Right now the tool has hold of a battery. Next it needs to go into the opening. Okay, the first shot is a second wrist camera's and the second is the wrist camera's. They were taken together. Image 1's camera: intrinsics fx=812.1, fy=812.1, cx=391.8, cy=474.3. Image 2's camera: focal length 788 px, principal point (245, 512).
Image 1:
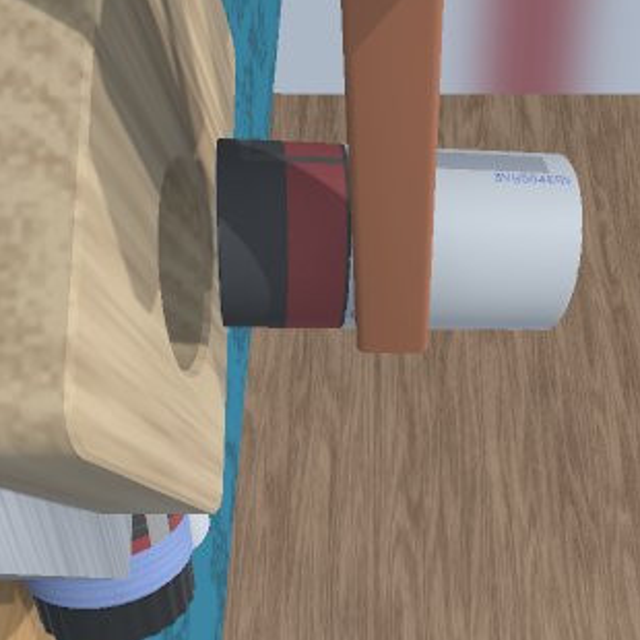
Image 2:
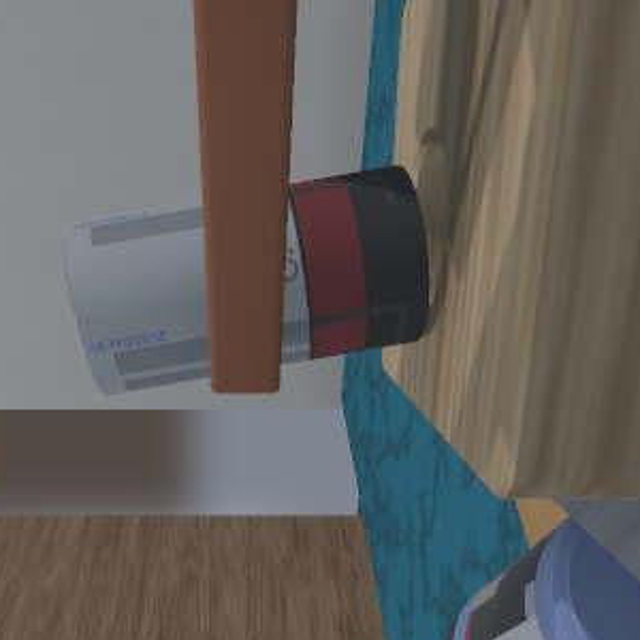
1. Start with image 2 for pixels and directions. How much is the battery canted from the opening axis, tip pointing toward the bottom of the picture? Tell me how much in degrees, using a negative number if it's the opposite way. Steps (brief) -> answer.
Tip at (407, 255)
50 mm back along its center line: (86, 312)
If it were straight, that would be at (81, 256)
The difference has a component of 55.5 px toward the bottom of the picture
At about 6.78 px/mm, that's 55.5 / 6.78 = 8.2 mm
Its rear end leans asin(8.2 / 50) = 9° that way, so its tip points toward the top of the picture
Final answer: -9
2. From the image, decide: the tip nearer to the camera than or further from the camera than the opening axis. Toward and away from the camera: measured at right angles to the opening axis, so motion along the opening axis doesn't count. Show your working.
Image 2: tip at (407, 255), opening at (422, 230)
Image 1: tip at (219, 235), opening at (188, 270)
Let g be the gap along the axis, d the offset away from image 2's camera, and s the offset downward in image 2
s ≈ 3.7 mm
In image 2 it looks 1.9 mm out along the axis: 0.98 g + 0.21 d = 1.9
In image 1 it looks -4.9 mm across the axis (down is positive): 0.94 d + 0.35 s = -4.9
Solving: g = 3.4 mm, d = -6.6 mm
Final answer: nearer
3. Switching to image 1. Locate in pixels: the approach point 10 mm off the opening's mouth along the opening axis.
(260, 270)
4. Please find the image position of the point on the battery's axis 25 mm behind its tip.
(390, 240)
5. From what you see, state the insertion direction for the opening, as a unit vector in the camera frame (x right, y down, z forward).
[-1.00, 0.00, 0.00]
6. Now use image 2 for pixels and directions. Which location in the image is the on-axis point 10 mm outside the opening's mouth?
(359, 230)
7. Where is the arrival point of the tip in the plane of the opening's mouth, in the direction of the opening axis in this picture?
(429, 255)
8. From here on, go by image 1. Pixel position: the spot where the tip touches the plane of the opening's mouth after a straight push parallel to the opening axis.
(196, 235)
